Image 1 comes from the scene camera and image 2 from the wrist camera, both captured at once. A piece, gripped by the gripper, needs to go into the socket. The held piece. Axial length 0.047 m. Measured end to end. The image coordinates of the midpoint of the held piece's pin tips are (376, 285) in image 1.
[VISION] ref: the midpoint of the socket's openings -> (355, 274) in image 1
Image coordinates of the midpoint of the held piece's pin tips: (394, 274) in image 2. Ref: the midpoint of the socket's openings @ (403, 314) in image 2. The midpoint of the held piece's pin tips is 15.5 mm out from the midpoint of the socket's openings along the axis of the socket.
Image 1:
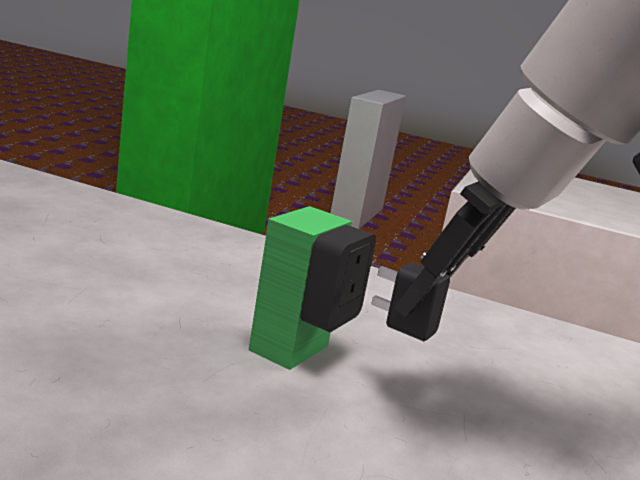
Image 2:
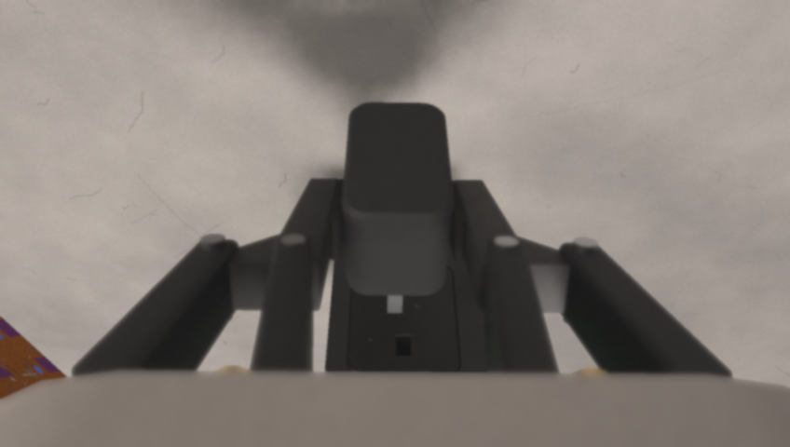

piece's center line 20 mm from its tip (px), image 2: (395, 228)

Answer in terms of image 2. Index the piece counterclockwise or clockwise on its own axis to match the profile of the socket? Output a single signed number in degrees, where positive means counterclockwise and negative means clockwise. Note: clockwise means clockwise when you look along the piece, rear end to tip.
0.0

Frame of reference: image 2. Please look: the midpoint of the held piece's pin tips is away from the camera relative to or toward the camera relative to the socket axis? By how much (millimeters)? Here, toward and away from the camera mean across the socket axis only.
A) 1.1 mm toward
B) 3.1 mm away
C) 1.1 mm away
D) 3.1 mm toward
B
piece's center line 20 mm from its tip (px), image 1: (401, 295)
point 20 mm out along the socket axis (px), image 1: (380, 284)
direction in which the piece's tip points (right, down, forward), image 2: [-0.02, 0.70, 0.72]
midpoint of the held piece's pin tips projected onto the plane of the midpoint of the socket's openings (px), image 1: (356, 277)
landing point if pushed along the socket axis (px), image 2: (393, 306)
